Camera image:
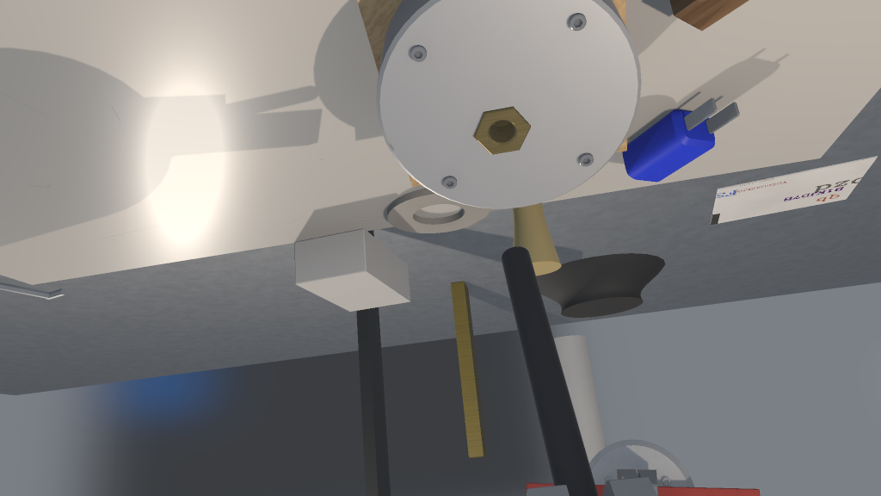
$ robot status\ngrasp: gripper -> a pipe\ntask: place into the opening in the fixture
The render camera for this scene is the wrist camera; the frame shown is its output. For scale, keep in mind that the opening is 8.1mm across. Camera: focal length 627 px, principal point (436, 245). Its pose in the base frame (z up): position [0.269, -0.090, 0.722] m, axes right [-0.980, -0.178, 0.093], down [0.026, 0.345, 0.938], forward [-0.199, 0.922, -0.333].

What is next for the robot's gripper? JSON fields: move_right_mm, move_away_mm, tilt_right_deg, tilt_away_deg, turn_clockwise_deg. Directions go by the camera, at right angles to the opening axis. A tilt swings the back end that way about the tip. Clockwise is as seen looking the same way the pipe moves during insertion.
{"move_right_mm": 0.7, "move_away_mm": 1.4, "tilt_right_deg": -5, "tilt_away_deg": 0, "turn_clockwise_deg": 0}
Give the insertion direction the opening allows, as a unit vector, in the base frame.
[-0.17, 0.45, -0.88]
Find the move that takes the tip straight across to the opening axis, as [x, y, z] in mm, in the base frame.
[-1.0, 1.0, 0.7]
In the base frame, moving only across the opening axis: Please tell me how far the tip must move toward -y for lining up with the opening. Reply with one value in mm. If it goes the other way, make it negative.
-1
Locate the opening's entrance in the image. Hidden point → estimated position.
(502, 132)
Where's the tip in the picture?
(515, 257)
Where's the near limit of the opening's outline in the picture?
(500, 121)
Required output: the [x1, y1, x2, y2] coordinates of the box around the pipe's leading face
[501, 246, 529, 267]
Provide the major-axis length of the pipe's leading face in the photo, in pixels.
29 px
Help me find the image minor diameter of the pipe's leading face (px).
20 px
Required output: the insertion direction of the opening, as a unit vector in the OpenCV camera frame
[0.01, -0.67, 0.74]
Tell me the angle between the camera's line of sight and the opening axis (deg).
33°
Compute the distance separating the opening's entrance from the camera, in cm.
19.9 cm
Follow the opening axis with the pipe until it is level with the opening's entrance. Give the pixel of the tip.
(499, 129)
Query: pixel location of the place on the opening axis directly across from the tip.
(518, 261)
